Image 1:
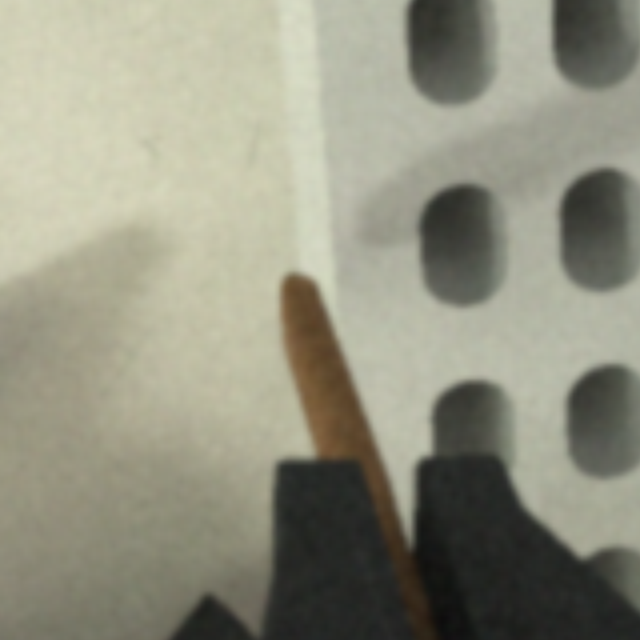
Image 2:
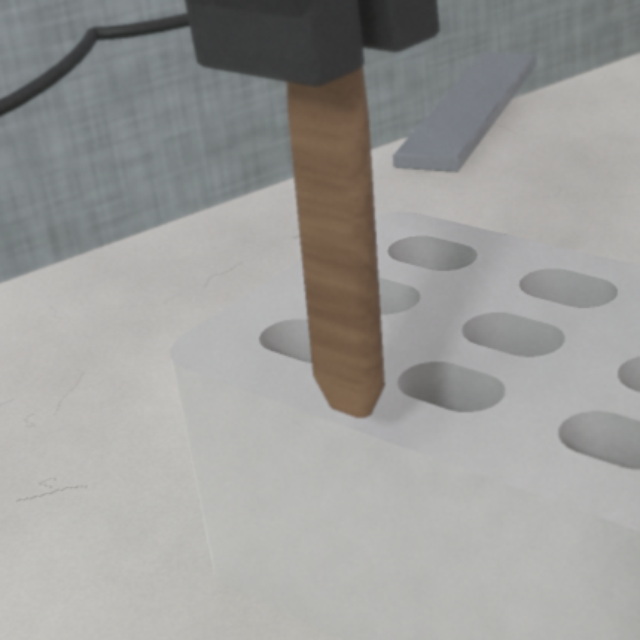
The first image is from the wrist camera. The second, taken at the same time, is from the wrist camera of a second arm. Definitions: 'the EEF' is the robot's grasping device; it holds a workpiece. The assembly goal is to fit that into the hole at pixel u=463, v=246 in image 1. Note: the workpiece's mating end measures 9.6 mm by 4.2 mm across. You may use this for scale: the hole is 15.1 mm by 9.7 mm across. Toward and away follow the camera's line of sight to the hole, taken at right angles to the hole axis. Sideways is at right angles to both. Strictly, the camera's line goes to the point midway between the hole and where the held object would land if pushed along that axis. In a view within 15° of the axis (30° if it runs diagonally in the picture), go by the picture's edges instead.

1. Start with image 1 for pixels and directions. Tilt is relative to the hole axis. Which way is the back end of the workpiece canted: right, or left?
It's canted right.

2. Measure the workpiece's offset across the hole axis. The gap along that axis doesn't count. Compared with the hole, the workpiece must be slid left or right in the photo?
Right

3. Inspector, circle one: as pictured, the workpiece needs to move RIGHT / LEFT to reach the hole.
Right

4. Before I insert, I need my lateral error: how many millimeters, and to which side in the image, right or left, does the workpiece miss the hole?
19.0 mm, left

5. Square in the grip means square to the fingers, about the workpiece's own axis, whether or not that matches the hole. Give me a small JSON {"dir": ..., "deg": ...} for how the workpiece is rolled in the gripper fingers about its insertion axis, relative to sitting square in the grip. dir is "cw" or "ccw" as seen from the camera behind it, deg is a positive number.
{"dir": "ccw", "deg": 4}

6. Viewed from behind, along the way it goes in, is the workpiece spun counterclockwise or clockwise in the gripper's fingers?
counterclockwise

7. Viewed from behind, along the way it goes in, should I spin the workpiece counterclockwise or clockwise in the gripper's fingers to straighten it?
clockwise
